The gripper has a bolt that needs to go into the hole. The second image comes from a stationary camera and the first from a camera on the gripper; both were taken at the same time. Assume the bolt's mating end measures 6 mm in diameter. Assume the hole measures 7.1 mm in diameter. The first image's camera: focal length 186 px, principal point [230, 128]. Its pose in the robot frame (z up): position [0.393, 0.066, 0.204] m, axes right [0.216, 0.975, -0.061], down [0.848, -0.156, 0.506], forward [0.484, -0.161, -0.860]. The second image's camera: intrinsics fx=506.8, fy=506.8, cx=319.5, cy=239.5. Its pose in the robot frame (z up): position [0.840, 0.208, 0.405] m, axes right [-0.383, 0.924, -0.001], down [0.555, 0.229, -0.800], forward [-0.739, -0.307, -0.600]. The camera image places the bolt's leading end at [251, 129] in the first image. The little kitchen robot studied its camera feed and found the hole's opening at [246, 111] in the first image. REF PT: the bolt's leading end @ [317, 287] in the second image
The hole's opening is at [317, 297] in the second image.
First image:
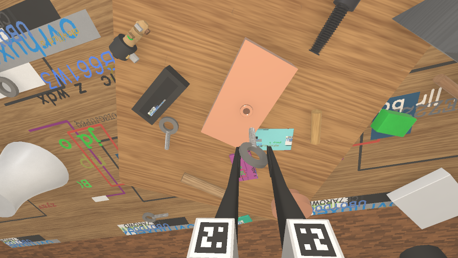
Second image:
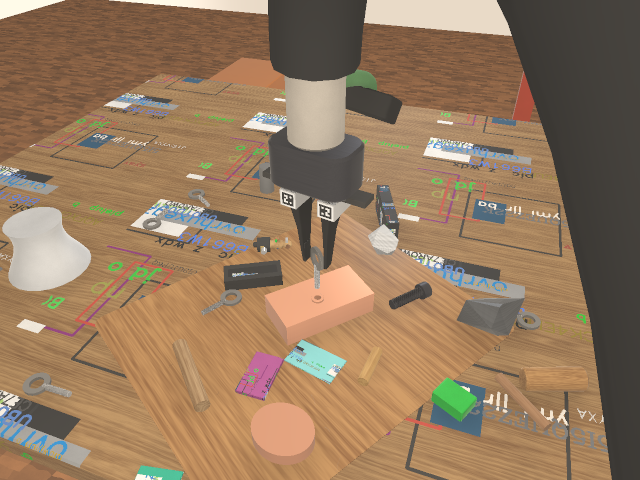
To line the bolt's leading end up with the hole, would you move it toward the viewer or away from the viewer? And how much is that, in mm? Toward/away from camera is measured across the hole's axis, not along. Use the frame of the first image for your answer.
8.6 mm toward
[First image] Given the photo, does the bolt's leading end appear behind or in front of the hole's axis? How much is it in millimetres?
8.6 mm behind
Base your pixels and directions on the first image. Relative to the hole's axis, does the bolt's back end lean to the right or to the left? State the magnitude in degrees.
0°
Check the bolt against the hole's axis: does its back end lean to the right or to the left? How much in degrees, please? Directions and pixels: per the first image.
0°
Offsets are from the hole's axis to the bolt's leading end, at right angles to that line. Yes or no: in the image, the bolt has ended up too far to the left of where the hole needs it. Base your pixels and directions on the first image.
No
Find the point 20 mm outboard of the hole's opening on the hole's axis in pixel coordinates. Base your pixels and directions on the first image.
[246, 120]
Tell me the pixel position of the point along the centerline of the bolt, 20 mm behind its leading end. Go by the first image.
[252, 141]
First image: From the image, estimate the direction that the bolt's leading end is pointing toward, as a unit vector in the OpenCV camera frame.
[0.06, -0.50, 0.86]
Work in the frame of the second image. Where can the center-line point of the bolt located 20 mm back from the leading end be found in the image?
[317, 272]
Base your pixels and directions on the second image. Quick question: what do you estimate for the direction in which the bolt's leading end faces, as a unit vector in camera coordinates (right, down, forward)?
[0.00, 0.80, 0.60]
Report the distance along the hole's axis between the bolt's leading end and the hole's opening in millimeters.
23.2 mm
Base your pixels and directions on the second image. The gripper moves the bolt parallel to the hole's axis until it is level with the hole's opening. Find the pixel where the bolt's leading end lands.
[317, 303]
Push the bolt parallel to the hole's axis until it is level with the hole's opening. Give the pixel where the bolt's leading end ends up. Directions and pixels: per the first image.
[251, 118]
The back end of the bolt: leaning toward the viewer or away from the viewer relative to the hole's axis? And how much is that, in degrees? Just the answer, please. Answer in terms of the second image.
0°
